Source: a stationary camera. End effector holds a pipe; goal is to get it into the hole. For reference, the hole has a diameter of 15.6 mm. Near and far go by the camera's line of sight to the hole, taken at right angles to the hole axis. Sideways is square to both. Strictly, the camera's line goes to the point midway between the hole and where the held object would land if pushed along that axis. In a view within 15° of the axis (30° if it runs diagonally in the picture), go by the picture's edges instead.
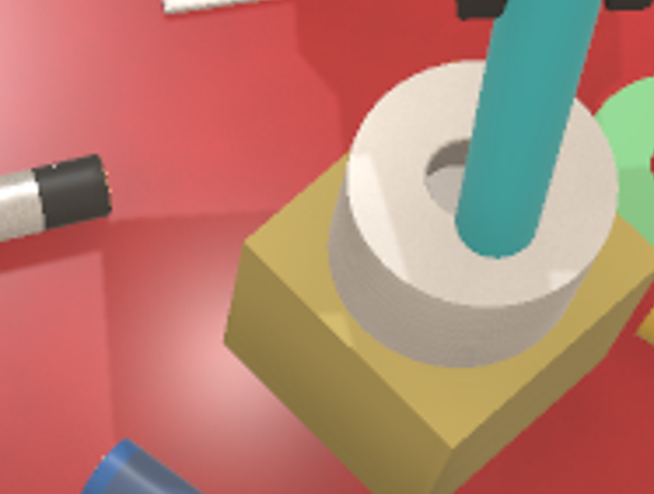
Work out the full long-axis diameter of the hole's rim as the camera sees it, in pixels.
84
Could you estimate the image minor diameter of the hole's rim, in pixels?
75
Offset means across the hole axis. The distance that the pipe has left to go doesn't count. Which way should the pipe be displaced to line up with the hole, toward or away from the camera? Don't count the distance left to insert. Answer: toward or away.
away
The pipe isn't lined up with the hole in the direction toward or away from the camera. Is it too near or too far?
Too near
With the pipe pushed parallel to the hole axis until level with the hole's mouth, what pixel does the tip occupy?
(495, 222)
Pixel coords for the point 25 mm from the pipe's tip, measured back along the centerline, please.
(510, 161)
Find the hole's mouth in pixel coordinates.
(468, 177)
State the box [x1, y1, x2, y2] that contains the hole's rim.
[427, 139, 510, 214]
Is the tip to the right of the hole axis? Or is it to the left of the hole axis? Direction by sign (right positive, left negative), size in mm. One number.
+7.9
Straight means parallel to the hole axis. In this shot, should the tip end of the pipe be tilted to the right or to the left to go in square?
It should be tilted to the left.
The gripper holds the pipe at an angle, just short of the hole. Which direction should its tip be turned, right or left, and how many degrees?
Left, 5 degrees
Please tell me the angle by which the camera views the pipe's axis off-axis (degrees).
25
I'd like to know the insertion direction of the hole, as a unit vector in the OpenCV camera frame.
[0.04, 0.26, 0.96]
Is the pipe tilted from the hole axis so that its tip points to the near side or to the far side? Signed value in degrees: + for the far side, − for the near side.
+2
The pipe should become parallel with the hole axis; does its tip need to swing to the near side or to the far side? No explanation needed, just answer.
near side
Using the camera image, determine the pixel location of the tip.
(496, 220)
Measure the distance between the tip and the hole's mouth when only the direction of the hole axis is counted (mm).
0.8
